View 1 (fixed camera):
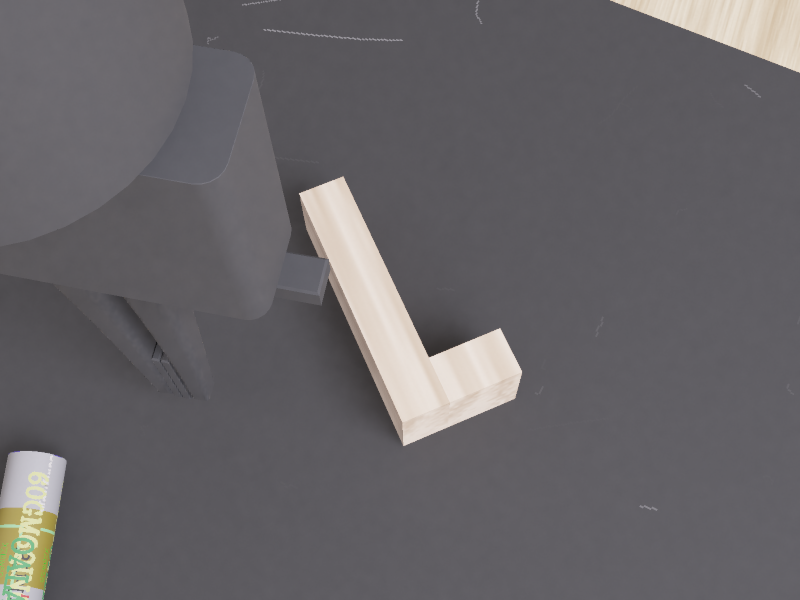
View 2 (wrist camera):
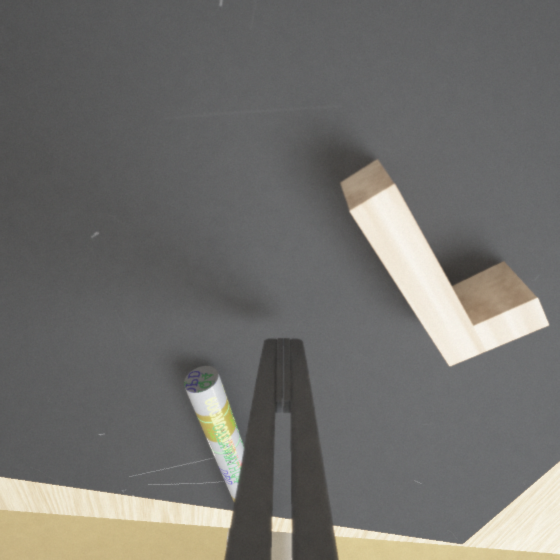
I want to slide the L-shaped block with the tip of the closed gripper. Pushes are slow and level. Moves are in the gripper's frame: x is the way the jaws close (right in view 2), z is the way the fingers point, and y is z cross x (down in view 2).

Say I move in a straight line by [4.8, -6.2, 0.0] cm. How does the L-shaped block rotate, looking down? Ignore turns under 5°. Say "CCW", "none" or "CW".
CW

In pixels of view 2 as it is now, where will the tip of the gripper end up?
[438, 198]
